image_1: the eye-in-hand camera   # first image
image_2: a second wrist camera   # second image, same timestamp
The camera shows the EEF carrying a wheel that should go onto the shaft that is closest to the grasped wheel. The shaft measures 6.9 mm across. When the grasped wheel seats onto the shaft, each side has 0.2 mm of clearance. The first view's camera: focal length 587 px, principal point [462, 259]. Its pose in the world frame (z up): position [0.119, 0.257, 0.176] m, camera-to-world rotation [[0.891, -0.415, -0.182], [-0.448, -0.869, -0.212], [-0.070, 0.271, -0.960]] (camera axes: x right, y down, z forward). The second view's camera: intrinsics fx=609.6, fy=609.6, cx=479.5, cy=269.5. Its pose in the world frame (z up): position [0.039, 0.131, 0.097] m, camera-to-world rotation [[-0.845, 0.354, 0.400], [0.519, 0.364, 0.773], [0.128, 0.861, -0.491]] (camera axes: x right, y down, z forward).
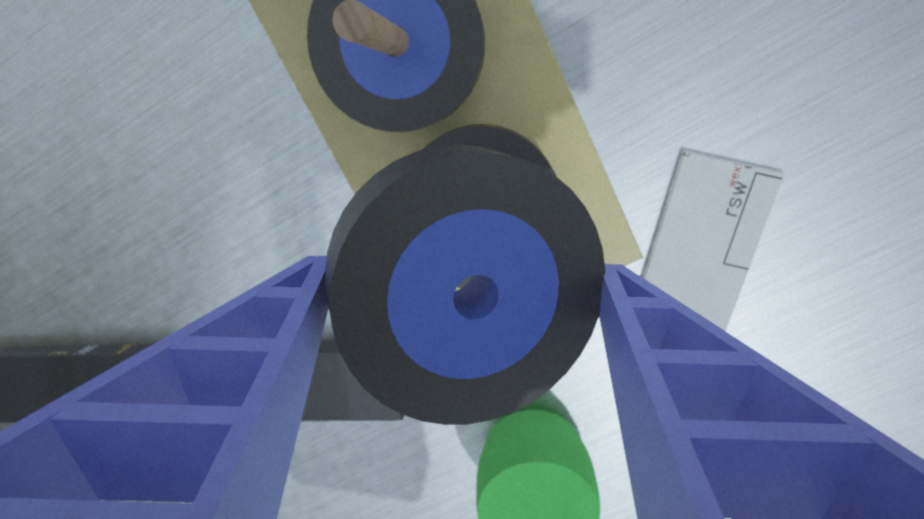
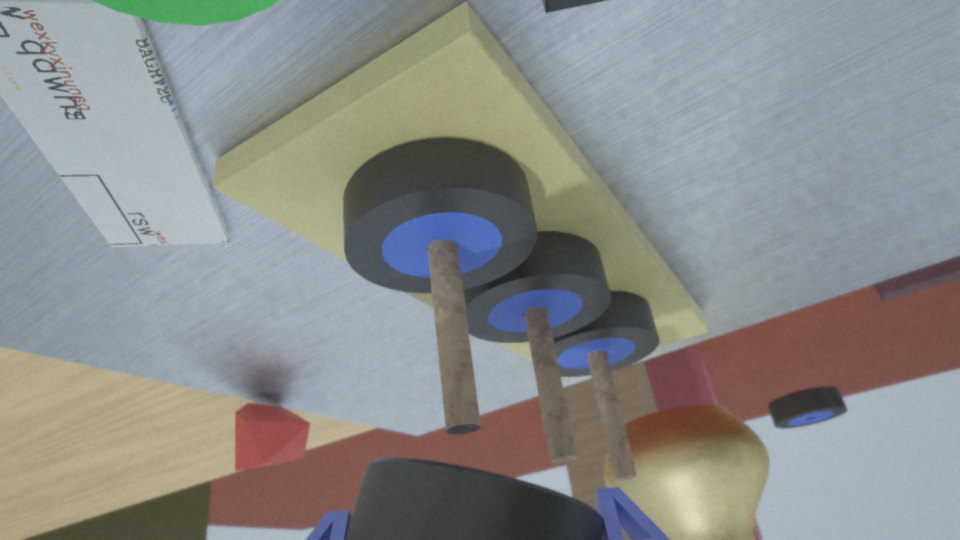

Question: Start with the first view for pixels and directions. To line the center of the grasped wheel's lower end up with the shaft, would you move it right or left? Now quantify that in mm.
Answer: Right, 2.3 mm
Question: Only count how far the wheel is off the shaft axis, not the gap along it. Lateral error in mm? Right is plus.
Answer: -2.3 mm
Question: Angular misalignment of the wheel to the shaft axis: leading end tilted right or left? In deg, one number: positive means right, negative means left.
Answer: -19.3
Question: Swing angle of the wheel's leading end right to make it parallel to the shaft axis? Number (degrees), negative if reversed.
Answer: 19.3
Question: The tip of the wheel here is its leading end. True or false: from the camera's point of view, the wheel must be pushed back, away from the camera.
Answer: False
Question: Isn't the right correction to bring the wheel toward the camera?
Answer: Yes
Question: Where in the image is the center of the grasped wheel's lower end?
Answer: [453, 271]
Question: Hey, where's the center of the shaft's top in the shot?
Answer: [470, 252]
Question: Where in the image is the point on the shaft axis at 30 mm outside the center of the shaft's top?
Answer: [458, 305]
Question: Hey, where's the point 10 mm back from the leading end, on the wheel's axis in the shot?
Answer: [469, 289]
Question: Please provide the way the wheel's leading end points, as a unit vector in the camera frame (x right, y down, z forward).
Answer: [-0.27, -0.27, 0.92]
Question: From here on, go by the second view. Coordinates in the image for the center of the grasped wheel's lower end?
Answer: [483, 492]
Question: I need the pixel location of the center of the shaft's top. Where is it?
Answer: [463, 429]
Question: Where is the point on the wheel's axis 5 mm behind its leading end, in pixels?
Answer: [477, 520]
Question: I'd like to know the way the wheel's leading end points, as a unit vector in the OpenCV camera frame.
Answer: [0.21, -0.86, 0.47]
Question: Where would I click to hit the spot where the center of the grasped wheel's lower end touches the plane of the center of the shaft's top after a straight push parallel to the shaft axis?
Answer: [475, 427]
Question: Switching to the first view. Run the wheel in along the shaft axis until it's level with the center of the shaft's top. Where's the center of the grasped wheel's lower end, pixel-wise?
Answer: [458, 253]
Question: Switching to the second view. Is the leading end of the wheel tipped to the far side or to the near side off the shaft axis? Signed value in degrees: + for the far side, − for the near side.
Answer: -0.9
